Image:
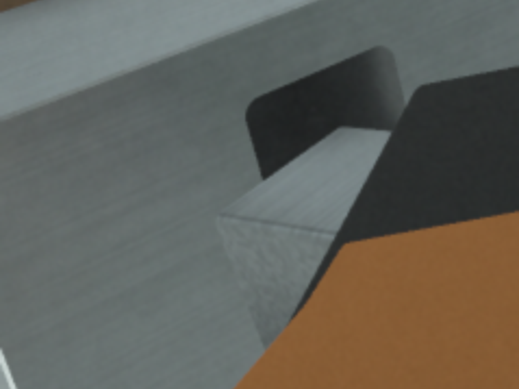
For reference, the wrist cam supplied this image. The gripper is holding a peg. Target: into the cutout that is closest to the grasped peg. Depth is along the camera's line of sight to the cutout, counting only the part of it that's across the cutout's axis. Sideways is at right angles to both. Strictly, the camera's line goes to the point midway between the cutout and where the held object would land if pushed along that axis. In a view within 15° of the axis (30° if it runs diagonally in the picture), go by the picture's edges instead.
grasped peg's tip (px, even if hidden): (305, 240)
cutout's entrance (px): (337, 142)
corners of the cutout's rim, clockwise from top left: (240, 103), (390, 40), (422, 176), (282, 249)
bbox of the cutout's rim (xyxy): [240, 40, 422, 249]
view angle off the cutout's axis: 33°
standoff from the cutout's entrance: 18.8 mm
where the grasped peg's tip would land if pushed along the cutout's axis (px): (220, 178)
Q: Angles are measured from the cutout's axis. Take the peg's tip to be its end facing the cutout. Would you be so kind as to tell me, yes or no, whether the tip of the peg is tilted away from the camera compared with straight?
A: No
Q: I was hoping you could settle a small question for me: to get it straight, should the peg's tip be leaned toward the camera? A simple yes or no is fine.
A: No
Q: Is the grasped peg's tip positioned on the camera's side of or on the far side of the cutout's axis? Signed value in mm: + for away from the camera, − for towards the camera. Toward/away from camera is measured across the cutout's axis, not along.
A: -8.8
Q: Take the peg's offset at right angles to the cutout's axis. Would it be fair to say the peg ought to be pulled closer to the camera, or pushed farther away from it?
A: pushed
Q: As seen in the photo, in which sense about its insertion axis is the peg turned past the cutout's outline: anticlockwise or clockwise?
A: anticlockwise
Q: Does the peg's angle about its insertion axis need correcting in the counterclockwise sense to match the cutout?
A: No.
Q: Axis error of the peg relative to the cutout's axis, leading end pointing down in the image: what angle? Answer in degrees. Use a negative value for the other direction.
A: 16
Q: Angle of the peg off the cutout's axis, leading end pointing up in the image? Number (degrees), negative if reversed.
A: -16
